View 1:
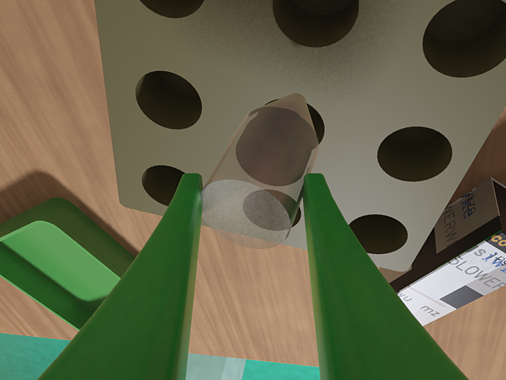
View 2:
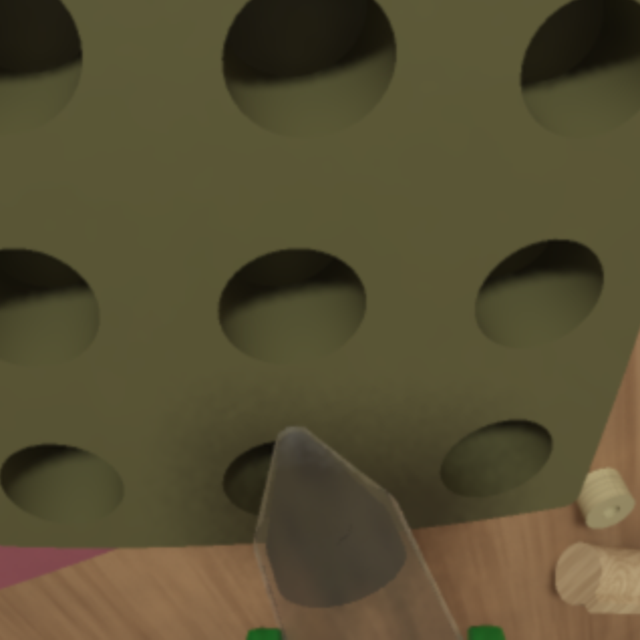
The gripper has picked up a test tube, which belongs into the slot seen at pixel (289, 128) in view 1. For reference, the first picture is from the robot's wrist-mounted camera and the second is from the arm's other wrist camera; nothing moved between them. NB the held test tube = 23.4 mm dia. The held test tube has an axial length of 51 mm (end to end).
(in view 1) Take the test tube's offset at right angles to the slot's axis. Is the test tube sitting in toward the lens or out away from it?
in
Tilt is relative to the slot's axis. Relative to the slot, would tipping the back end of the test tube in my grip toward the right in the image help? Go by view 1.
Yes
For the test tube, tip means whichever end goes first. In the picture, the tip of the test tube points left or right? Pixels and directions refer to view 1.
right
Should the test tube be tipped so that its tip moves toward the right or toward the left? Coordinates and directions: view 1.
Its tip should move toward the left.
